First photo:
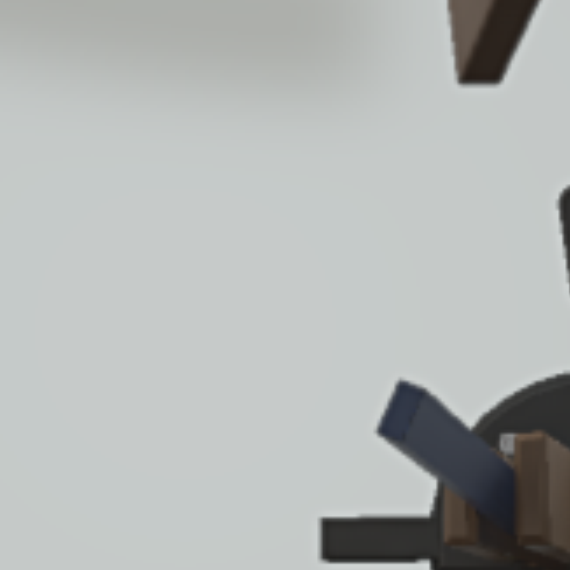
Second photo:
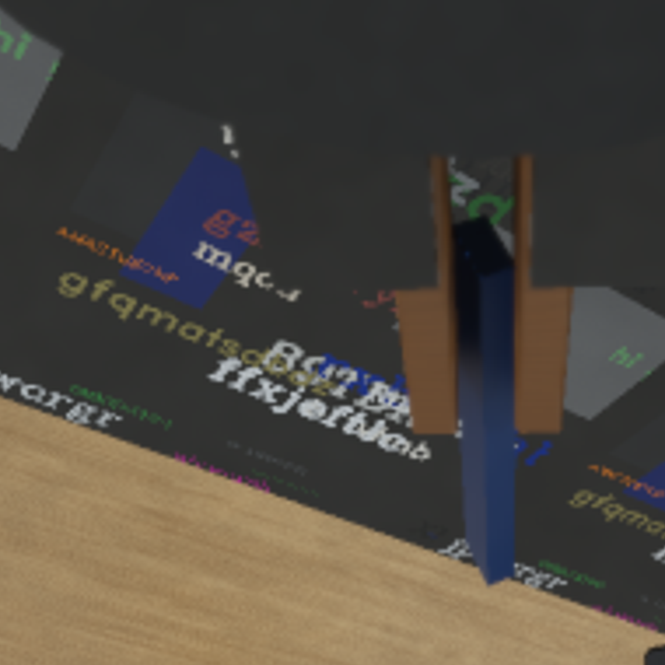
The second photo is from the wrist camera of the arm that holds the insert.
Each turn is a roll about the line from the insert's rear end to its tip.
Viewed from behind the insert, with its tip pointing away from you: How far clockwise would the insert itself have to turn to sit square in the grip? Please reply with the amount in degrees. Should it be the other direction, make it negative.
23
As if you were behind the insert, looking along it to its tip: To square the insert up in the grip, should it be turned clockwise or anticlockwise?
Clockwise
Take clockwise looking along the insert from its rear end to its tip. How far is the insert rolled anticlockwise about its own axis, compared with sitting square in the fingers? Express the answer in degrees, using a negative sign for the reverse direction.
23
